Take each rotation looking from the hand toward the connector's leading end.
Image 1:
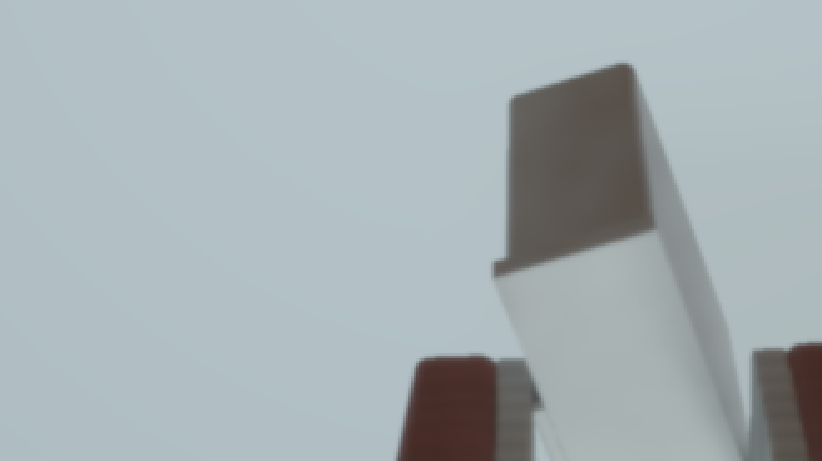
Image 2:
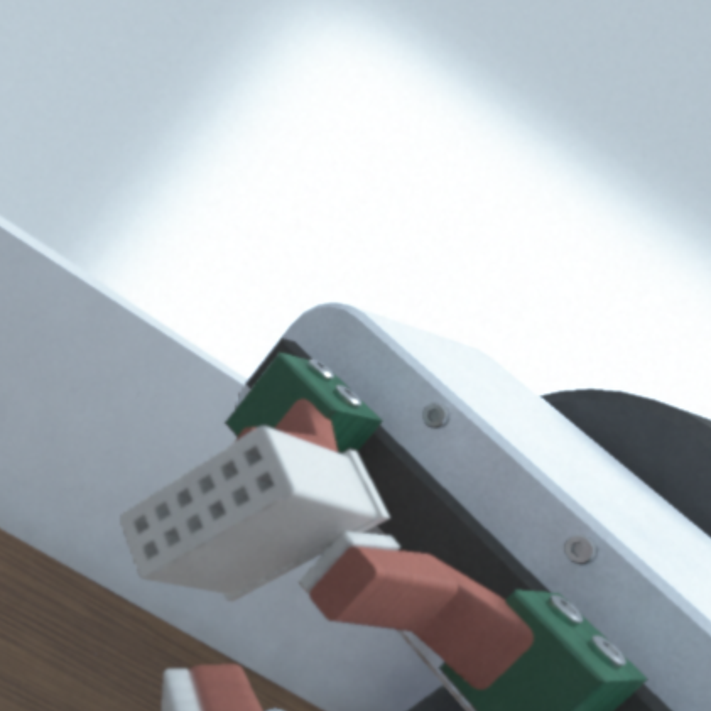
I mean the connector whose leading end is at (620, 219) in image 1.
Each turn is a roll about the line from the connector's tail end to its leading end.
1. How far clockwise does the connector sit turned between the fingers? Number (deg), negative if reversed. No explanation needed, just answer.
-17
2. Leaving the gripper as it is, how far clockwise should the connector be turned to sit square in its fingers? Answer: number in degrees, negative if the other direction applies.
17
